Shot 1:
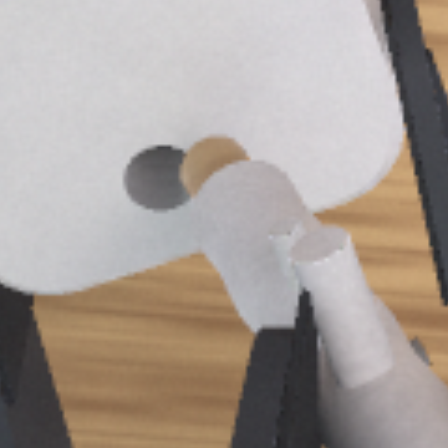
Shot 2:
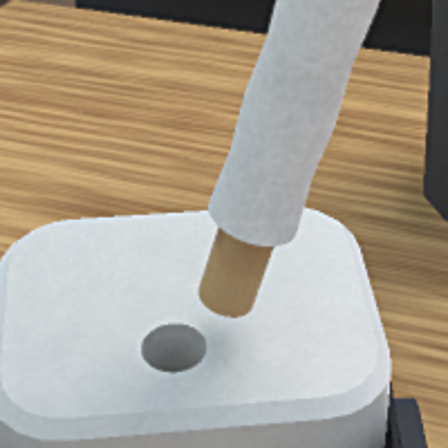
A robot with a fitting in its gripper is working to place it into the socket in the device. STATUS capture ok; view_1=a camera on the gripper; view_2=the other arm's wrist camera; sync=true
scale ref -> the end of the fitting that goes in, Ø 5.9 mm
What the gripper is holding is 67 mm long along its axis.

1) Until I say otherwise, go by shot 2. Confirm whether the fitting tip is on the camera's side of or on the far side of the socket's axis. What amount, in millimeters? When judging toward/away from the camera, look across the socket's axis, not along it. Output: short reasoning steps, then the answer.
Shot 2: tip at (225, 299), socket at (173, 347)
Shot 1: tip at (213, 166), socket at (161, 178)
Let g be the gap along the axis, d the offset away from shot 2's camera, and s the offset to the right in shot 2
s ≈ 5.2 mm
In shot 2 it looks 4.5 mm out along the axis: 0.71 g + 0.71 d - 0.02 s = 4.5
In shot 1 it looks -0.9 mm out along the axis: 0.54 g - 0.81 d - 0.23 s = -0.9
Solving: g = 4.1 mm, d = 2.4 mm
=> Far side, 2.4 mm
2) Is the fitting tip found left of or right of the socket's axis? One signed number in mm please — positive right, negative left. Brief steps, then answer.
Tip at (225, 299), socket at (173, 347)
Gap along the axis ≈ 4.1 mm
Pushed straight in, it lands at (225, 329)
Its miss has a component of 51.2 px right
Scale that way ≈ 9.76 px/mm
Offset = 51.2 / 9.76 = 5.2 mm
=> +5.2
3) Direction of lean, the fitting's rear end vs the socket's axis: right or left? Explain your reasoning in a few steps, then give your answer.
Tip at (225, 299)
30 mm back along its center line: (312, 43)
If it were straight, that would be at (225, 48)
The difference has a component of 88.7 px right
At about 10.83 px/mm, that's 88.7 / 10.83 = 8.2 mm
Its rear end leans asin(8.2 / 30) = 16° that way, so its tip points left
=> Right
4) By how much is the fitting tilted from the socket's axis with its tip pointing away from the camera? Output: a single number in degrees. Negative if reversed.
-5
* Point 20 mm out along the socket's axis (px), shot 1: (159, 315)
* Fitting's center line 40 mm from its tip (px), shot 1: (360, 382)
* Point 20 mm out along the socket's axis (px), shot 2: (170, 189)
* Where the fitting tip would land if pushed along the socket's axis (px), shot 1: (212, 141)
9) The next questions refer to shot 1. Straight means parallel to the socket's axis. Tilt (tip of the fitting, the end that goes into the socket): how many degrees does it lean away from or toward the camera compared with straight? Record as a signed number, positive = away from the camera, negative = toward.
9°
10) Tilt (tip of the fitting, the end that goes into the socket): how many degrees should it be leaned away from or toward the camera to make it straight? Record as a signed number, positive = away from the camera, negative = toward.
-9°
